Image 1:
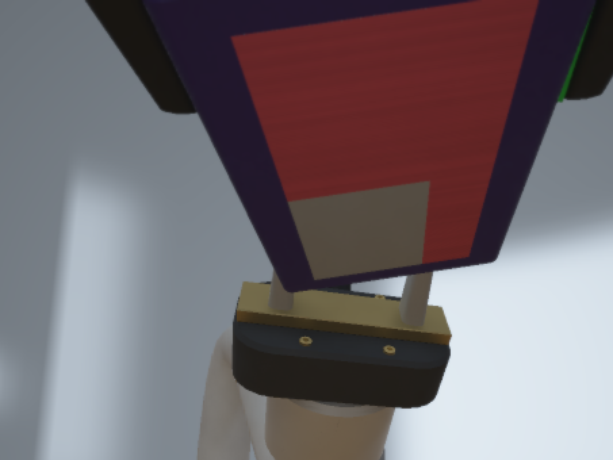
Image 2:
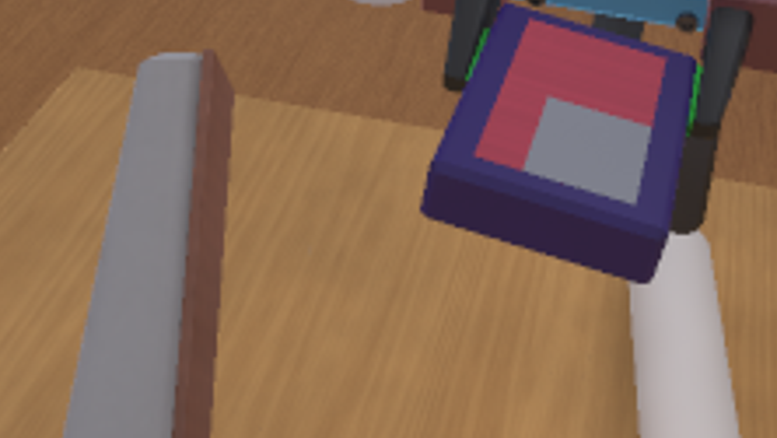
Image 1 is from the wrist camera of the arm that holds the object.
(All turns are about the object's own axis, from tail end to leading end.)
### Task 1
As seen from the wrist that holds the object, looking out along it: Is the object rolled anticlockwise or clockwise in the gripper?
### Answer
Anticlockwise

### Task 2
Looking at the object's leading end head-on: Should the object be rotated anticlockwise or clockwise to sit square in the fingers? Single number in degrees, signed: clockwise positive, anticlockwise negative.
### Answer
-7
